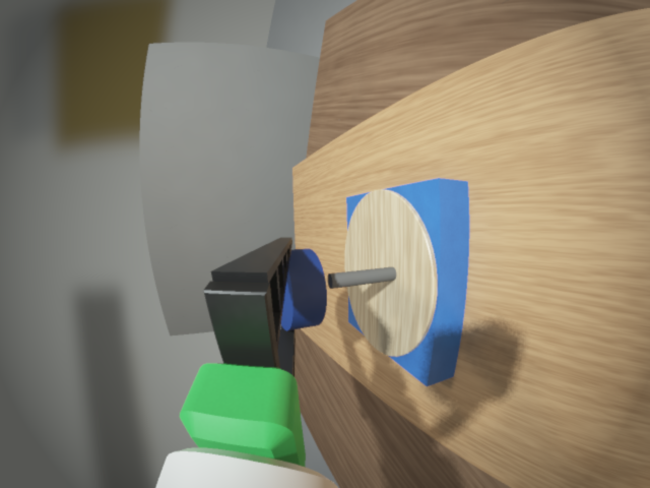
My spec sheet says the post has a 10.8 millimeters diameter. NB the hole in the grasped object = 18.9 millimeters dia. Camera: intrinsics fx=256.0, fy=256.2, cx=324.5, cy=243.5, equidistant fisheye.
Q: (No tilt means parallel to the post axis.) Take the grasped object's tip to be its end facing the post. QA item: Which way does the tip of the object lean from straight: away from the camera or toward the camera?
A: The tip leans 6° away from the camera.
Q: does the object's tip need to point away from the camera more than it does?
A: no
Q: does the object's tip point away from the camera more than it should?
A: yes
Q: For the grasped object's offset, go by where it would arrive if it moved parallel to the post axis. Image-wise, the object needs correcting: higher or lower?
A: Higher
